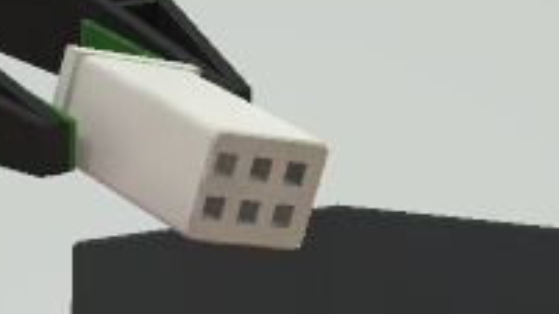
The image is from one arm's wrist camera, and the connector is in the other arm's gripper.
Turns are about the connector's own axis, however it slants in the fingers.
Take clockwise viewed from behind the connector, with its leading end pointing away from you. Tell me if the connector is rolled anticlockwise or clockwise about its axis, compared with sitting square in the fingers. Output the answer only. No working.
Anticlockwise
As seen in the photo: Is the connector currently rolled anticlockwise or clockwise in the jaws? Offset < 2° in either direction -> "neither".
Clockwise
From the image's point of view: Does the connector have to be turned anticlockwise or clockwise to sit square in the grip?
Anticlockwise
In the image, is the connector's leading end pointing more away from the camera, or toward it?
Toward
